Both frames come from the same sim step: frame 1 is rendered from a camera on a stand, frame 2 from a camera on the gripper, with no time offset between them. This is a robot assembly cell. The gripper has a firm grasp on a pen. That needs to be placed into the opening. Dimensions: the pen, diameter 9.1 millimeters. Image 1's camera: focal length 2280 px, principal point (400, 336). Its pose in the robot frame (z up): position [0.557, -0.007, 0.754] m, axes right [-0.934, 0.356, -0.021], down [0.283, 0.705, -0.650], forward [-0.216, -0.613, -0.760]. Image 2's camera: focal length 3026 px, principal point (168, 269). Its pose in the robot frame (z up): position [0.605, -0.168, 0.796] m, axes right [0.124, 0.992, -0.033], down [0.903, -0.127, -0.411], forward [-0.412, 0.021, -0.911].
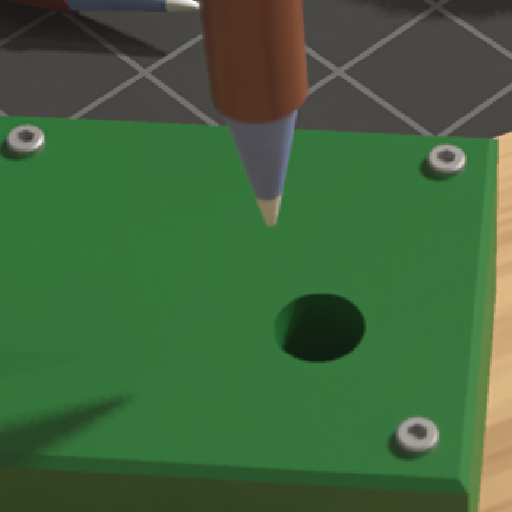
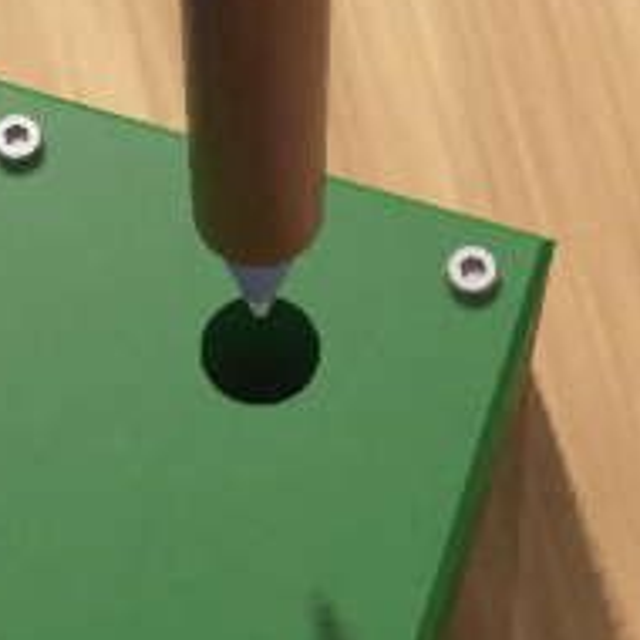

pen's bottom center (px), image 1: (270, 222)
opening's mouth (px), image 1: (319, 327)
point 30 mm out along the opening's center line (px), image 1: (304, 119)
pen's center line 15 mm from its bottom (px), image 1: (260, 111)
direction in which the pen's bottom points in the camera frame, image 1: [0.02, 0.65, 0.76]
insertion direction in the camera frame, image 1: [0.02, 0.65, 0.76]
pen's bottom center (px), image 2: (260, 311)
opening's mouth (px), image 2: (260, 349)
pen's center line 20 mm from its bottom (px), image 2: (258, 193)
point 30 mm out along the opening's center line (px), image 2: (257, 184)
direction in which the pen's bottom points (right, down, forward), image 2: [0.03, 0.41, 0.91]
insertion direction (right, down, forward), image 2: [0.03, 0.41, 0.91]
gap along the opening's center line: 17.0 mm
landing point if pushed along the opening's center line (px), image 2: (261, 397)
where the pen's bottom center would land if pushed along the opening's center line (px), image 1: (281, 335)
